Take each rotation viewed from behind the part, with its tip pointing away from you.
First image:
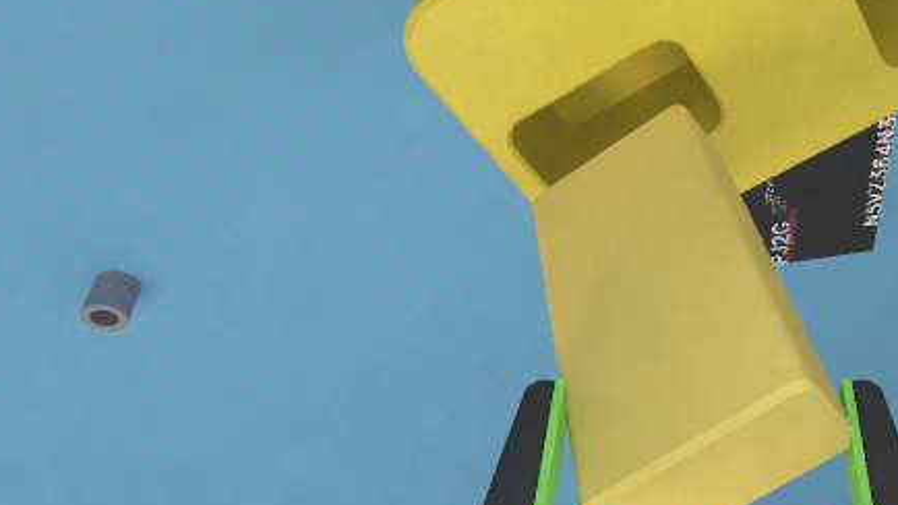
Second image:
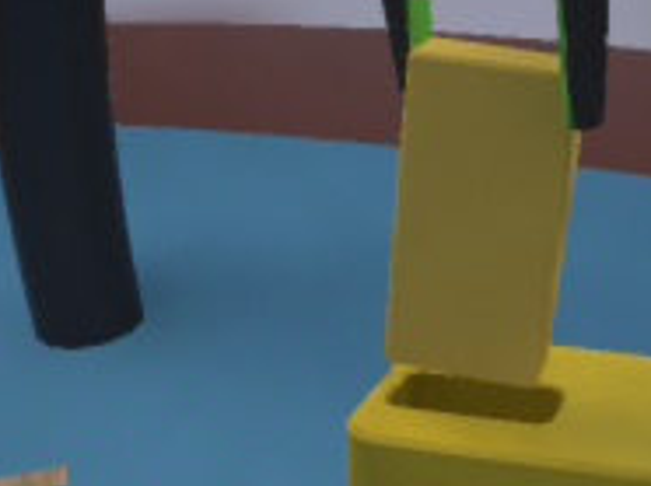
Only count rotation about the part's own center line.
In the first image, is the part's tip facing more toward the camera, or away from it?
Away
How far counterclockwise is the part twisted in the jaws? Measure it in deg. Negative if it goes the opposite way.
31
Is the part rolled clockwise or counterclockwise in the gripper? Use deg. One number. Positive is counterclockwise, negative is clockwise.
31
